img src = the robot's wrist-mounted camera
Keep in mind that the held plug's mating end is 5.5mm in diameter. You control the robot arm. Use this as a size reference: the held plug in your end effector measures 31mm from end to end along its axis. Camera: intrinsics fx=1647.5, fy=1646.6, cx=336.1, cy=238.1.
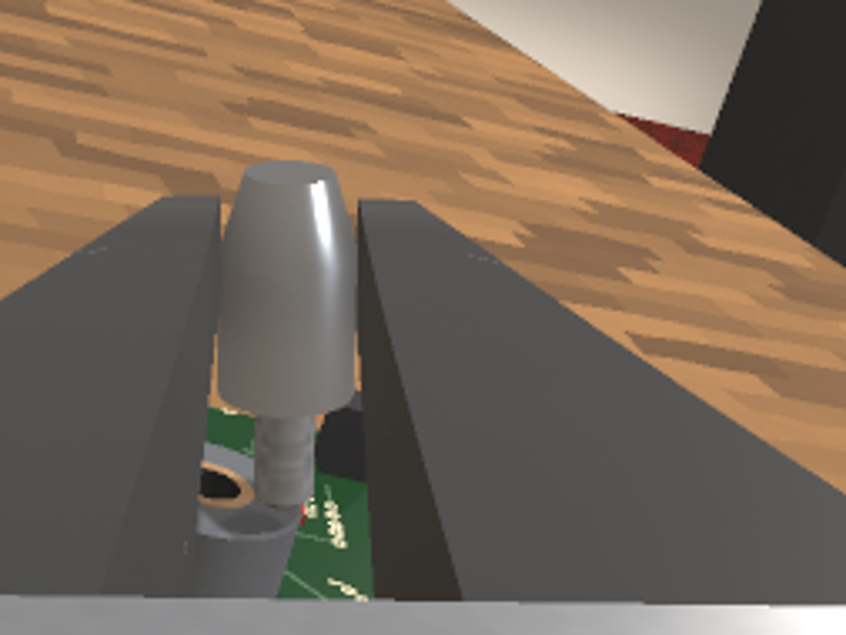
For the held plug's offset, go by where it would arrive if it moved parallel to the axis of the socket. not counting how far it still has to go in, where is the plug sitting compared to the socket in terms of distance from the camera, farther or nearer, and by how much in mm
nearer, 2 mm
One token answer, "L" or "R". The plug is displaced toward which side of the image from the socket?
R
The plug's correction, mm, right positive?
-7 mm
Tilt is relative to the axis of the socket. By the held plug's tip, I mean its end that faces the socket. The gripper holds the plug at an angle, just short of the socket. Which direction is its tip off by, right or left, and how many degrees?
Right, 15 degrees
